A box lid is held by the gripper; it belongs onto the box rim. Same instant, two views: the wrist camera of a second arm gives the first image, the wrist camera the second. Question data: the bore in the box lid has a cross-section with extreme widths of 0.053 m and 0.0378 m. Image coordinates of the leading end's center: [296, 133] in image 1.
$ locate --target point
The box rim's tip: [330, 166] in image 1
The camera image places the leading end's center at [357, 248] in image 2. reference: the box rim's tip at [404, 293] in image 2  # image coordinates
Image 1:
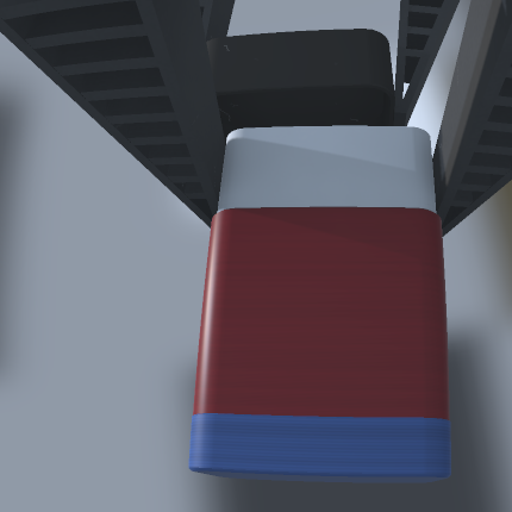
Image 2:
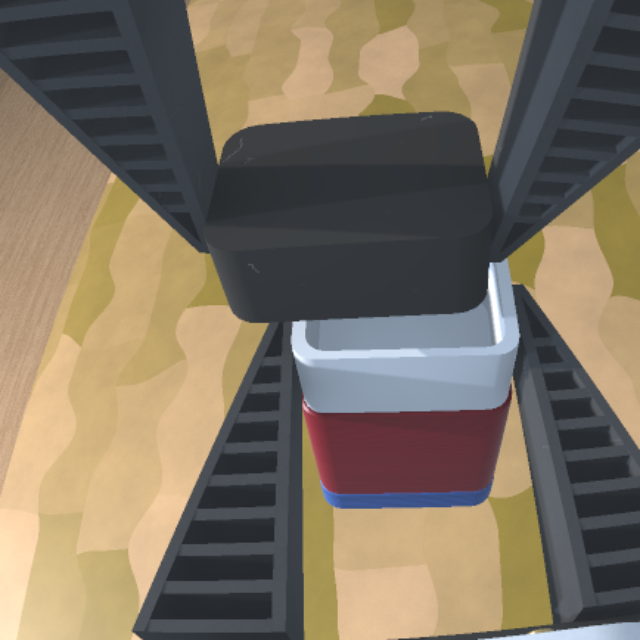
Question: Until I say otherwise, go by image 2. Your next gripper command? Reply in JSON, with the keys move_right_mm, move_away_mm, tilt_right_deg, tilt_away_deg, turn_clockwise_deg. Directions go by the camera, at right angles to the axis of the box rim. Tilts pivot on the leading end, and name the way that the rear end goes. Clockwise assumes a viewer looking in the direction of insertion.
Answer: {"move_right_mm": 10.1, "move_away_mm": -2.5, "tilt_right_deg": 2, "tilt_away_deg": 0, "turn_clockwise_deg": 0}

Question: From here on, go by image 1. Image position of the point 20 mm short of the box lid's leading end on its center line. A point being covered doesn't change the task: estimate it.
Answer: [297, 83]

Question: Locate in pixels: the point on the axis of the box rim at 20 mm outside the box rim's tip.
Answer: [331, 110]

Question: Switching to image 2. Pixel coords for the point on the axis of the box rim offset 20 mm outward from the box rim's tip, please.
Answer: [402, 233]

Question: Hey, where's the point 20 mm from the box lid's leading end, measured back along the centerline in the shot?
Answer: [348, 180]

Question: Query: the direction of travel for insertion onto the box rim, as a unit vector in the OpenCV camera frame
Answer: [0.08, 0.58, 0.81]

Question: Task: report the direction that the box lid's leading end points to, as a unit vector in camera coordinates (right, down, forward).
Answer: [0.11, 0.59, 0.80]

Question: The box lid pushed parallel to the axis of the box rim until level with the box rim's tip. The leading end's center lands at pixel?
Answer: [361, 288]

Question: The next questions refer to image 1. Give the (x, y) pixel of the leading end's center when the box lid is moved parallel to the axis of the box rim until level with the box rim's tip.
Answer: [293, 171]

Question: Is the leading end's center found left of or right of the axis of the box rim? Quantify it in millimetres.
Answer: Left, 9.9 mm

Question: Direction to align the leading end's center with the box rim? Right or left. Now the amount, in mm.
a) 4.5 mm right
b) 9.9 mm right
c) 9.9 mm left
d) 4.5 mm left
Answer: b
